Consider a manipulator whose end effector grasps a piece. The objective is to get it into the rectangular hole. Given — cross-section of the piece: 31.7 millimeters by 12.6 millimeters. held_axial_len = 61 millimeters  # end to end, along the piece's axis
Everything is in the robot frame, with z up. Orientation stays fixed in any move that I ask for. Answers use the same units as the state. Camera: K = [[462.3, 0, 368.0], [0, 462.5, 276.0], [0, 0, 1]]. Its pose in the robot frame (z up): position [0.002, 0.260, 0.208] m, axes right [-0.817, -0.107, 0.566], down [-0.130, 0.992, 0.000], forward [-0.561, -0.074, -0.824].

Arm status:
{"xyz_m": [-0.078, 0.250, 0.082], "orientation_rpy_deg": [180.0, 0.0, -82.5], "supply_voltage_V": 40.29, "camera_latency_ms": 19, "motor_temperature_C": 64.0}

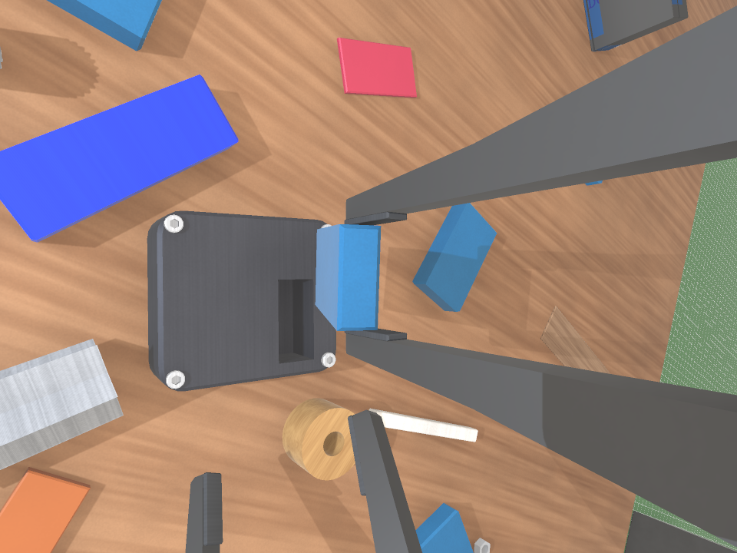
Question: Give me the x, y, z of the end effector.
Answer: [-0.078, 0.250, 0.082]
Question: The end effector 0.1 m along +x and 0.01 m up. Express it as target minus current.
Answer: [0.100, 0.000, 0.010]
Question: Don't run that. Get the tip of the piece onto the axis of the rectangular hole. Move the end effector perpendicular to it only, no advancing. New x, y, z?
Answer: [-0.072, 0.274, 0.082]
